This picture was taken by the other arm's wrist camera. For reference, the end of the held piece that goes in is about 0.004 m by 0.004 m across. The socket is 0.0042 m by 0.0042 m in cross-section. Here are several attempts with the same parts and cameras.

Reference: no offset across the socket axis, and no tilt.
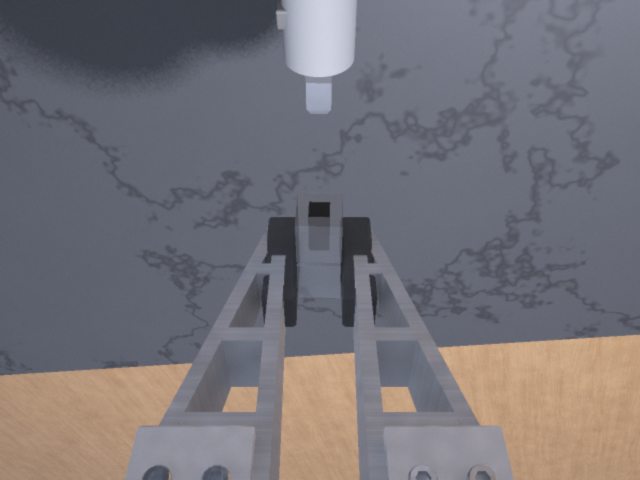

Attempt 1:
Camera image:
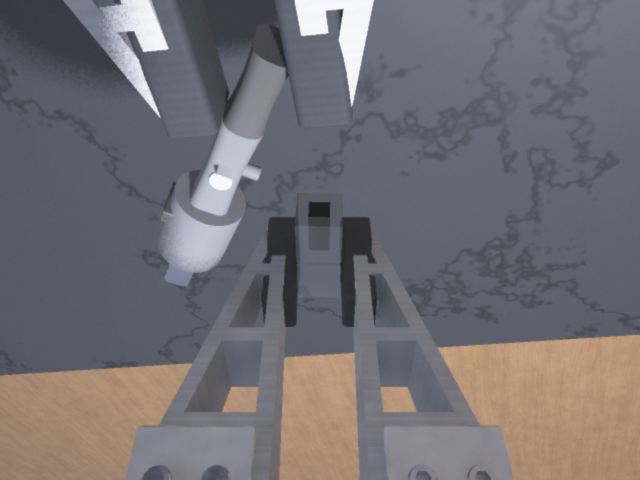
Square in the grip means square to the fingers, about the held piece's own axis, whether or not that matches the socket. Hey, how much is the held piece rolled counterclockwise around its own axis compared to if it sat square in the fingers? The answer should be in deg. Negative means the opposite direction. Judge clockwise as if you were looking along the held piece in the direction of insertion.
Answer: 0.4
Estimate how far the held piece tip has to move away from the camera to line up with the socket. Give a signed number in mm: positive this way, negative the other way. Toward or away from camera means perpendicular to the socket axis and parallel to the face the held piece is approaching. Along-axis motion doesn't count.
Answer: 13.1
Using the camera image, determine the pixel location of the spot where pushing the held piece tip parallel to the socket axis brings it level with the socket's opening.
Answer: [177, 280]
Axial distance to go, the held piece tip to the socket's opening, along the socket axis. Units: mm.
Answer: 0.7 mm

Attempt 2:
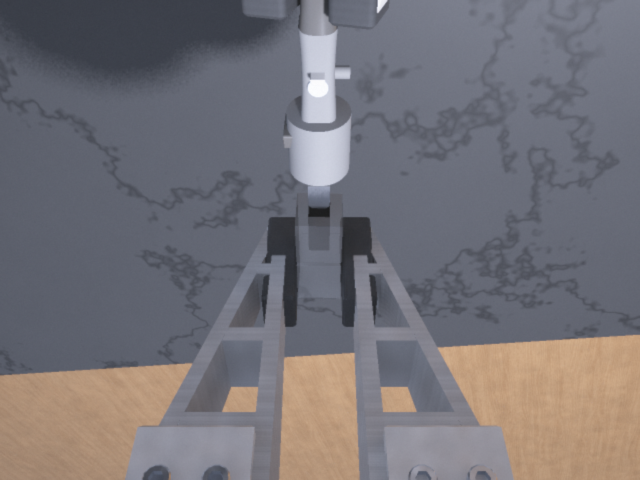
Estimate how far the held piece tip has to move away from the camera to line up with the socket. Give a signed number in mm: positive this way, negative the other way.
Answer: 0.0
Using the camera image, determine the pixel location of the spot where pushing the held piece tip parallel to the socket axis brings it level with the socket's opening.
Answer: [319, 209]
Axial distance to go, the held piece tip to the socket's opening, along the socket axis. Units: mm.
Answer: 1.6 mm

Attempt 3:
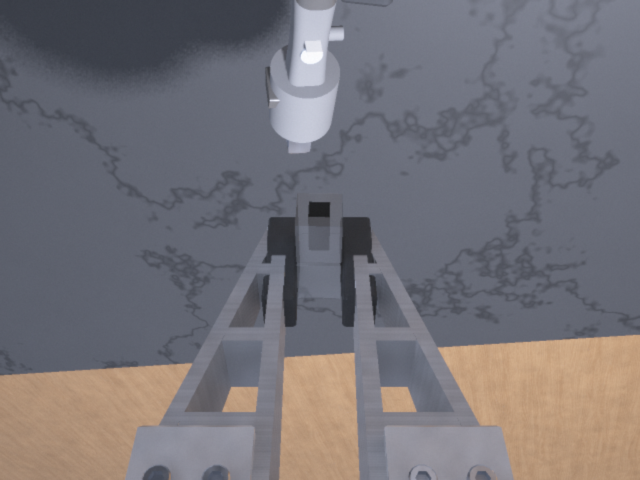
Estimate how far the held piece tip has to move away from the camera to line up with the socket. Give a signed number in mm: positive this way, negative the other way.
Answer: -5.5
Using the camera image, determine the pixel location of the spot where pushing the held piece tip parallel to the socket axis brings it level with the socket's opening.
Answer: [298, 190]
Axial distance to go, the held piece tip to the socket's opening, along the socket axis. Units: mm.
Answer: 11.1 mm

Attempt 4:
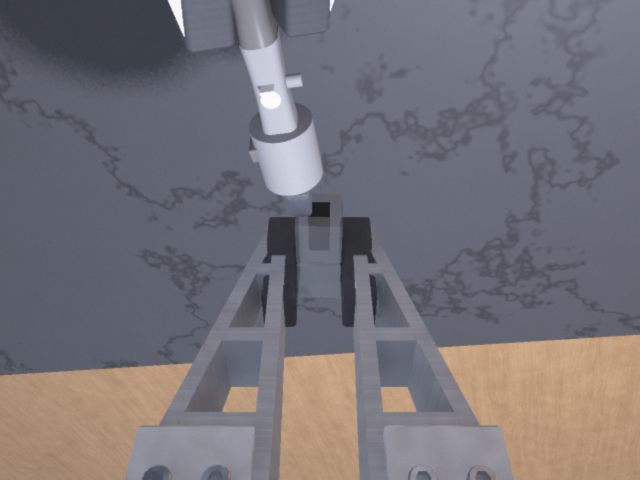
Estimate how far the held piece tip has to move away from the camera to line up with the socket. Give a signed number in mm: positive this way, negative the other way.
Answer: 0.9
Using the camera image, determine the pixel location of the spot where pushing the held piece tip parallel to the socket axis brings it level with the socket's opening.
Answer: [303, 213]
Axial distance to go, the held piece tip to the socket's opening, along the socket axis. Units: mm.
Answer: 0.4 mm

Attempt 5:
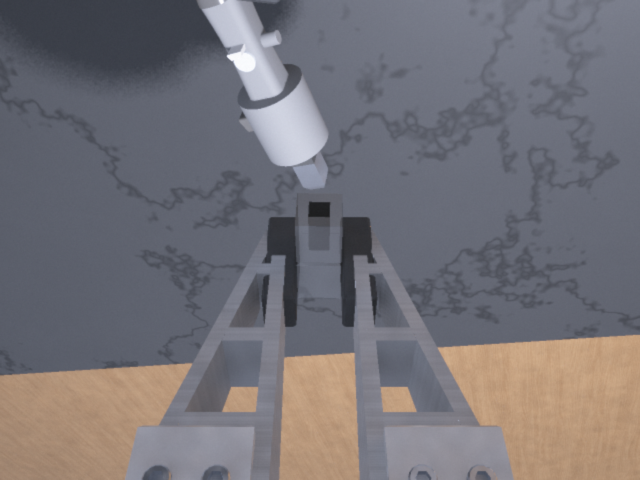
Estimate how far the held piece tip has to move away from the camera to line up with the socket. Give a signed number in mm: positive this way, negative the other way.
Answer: 3.4
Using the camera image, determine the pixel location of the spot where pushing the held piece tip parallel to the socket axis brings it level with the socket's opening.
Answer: [318, 222]
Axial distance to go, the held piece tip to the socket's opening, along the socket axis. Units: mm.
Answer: 9.9 mm

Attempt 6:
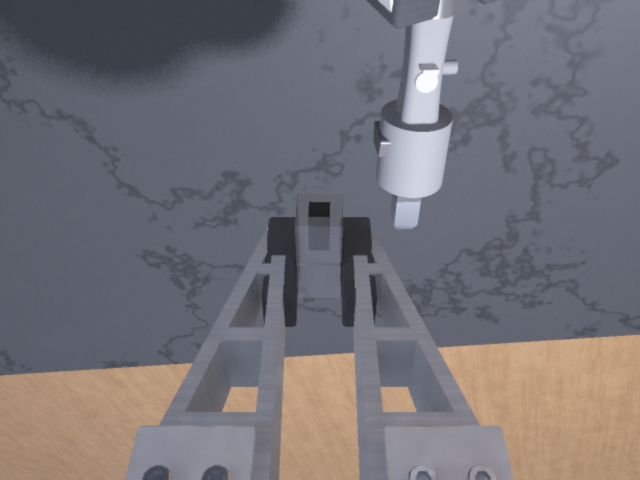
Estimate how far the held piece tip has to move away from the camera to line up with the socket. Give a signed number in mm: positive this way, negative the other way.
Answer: 8.7
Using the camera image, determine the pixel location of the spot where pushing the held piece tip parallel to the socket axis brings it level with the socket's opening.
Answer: [399, 248]
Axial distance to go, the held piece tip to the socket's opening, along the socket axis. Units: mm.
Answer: 6.3 mm

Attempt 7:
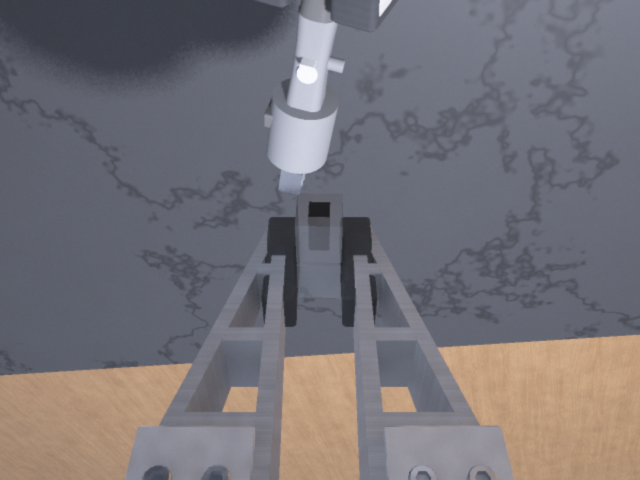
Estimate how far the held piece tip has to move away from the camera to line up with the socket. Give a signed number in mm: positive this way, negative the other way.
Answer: -0.8
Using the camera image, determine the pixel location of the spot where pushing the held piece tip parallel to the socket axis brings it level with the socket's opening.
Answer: [291, 207]
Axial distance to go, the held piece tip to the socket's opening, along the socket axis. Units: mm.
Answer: 4.7 mm
